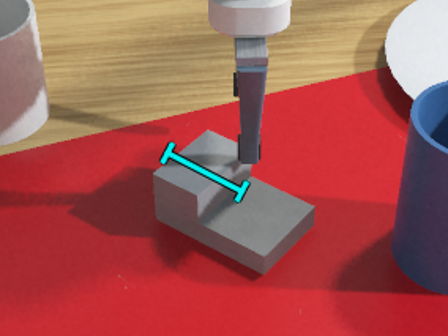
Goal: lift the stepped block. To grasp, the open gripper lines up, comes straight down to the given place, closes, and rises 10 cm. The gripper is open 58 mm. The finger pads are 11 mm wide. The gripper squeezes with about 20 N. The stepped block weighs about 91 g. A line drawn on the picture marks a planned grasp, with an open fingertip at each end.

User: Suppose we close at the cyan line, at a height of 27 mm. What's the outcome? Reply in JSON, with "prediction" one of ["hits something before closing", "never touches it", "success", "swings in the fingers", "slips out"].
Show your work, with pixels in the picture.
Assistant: Open fingertips: (167, 153) and (241, 191)
Way in: clear.
The fingers overlap it by 9 mm from their tips.
Width at the pads: 32 mm
Once gripped, the pads press on it head-on.
Weight: about 91 g
Center of mass: (223, 198), 14 mm horizontally from the middle of where it's gripped
The pads can hold that.
Answer: {"prediction": "success"}
